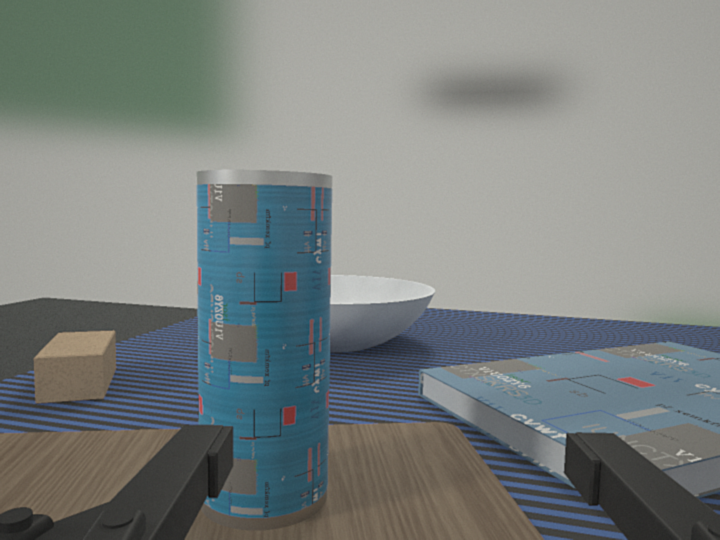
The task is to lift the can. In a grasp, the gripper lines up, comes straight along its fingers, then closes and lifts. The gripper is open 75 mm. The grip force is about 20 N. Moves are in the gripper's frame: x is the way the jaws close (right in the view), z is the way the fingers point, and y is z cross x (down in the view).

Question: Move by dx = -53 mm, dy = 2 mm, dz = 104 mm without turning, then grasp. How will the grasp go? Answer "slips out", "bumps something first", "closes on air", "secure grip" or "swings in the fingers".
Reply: secure grip

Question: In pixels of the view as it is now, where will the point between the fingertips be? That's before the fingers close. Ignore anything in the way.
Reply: (252, 345)

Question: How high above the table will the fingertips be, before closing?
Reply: 65 mm

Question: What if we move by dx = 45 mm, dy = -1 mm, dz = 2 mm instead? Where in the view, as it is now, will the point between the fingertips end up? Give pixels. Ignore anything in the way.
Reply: (594, 445)

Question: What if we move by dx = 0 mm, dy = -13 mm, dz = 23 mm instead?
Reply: (394, 366)

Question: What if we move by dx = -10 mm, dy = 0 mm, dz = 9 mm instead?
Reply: (356, 432)

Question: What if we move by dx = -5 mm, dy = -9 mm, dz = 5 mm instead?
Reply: (376, 401)

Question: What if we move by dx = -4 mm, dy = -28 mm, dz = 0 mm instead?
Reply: (383, 327)

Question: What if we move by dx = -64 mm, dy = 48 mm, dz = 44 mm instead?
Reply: (180, 531)

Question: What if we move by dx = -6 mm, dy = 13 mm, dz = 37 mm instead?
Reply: (368, 440)

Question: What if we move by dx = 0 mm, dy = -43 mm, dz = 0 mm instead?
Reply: (404, 259)
